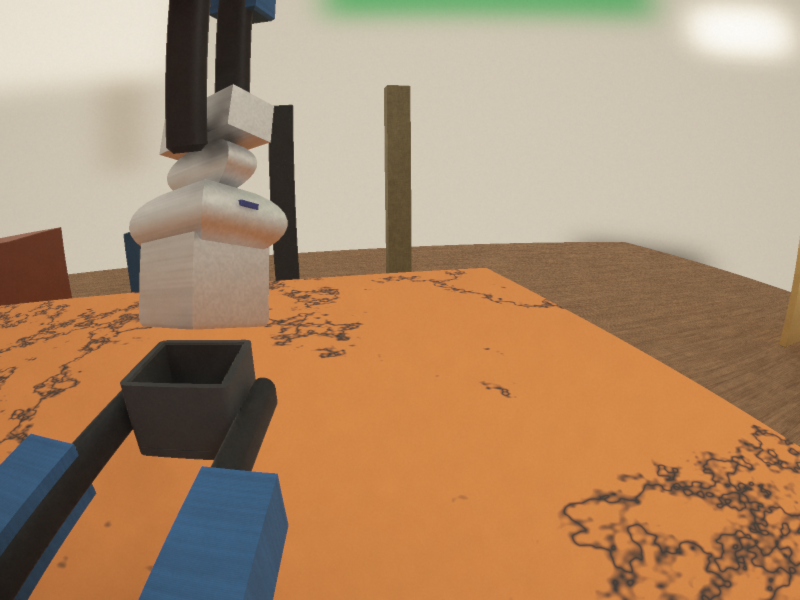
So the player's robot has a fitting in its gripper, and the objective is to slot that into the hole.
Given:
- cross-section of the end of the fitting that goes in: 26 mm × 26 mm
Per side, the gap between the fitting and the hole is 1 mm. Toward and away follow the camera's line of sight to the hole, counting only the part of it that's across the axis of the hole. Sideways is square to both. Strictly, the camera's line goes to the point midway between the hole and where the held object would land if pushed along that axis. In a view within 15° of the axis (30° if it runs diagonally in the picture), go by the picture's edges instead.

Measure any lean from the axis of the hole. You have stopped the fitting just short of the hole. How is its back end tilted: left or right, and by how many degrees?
Right, 8°
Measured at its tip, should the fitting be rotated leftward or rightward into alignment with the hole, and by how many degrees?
Rightward, 8°
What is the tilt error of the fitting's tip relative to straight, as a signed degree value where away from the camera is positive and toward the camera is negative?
-16°
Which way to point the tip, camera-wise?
Away from the camera.
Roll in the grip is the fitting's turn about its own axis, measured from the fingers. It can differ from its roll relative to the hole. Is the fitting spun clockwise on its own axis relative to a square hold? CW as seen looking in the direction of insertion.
Yes
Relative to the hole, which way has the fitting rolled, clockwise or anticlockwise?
Clockwise
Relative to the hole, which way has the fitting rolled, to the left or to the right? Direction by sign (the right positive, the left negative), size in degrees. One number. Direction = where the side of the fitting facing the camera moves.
-33
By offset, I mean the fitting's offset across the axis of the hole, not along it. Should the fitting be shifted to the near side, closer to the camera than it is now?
No
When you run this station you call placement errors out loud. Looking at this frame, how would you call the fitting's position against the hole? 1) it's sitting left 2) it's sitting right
2
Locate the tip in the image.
(202, 326)
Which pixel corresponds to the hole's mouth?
(188, 360)
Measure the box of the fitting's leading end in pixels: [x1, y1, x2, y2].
[142, 324, 265, 329]
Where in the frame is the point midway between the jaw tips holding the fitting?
(212, 150)
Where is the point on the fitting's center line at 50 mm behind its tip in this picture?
(211, 148)
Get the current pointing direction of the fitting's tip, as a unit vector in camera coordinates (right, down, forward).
[0.01, 1.00, -0.02]
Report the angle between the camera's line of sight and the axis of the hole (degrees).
67°
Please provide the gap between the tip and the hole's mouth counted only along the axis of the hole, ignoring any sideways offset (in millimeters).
13.3 mm
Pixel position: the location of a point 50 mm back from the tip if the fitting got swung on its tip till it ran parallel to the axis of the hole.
(190, 136)
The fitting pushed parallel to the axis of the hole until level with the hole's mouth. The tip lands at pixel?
(209, 371)
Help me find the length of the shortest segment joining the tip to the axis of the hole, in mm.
11.4 mm
